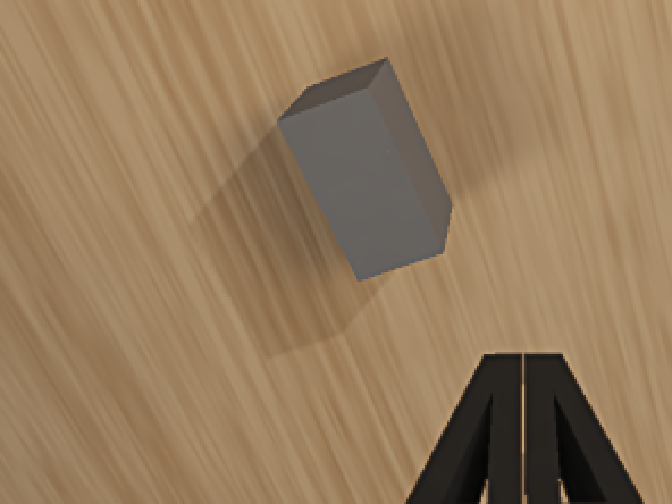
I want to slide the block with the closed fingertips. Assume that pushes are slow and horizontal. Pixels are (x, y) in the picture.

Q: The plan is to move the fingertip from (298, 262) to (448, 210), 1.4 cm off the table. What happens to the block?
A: It slides, and turns counterclockwise by about 55° (seen from above).
